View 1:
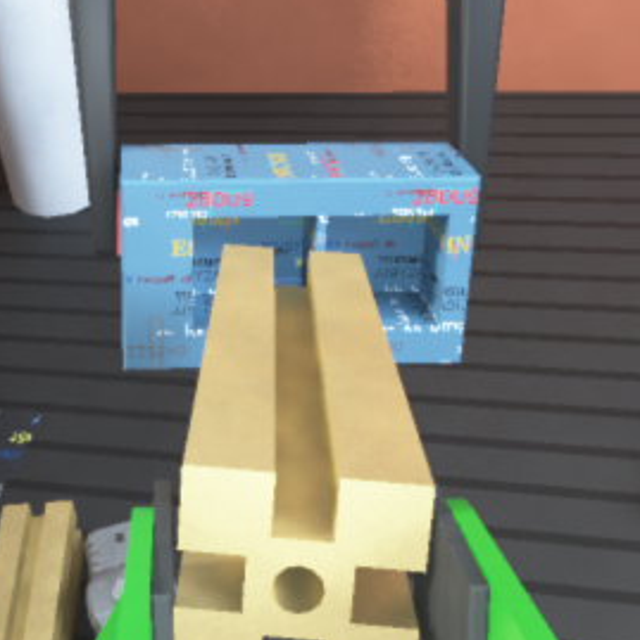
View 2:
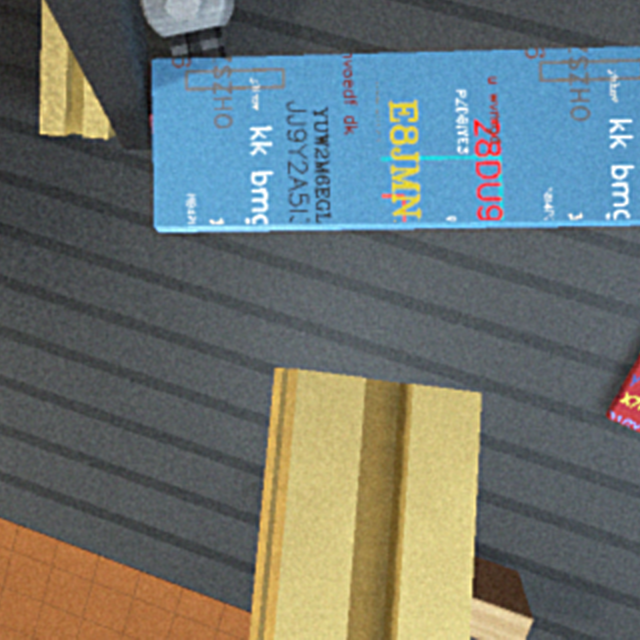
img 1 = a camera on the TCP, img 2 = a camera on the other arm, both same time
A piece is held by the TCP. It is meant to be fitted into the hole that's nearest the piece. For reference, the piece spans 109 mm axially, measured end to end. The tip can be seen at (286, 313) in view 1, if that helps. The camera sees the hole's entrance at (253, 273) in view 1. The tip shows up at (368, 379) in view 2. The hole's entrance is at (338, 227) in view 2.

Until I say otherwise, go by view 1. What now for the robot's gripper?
Swing the piece's back end 5 deg right and 11 deg to the far side, pivoting on its tip. Turn it 3 deg counterclockwise, as seen from its back end. Move the piece 4.9 mm left and 1.5 mm to the far side. Then guide it straight in.
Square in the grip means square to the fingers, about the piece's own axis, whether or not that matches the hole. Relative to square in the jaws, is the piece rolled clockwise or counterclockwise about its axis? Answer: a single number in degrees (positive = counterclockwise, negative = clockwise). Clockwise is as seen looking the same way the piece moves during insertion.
-5
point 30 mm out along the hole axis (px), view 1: (268, 330)
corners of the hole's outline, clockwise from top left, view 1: (192, 217), (317, 215), (311, 327), (191, 329)
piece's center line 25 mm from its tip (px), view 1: (288, 352)
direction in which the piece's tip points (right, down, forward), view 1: [0.07, -0.18, 0.98]
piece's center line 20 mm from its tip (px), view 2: (359, 494)
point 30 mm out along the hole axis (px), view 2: (342, 390)
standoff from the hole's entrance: 27.4 mm
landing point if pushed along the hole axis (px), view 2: (364, 227)
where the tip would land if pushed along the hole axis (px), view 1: (271, 263)
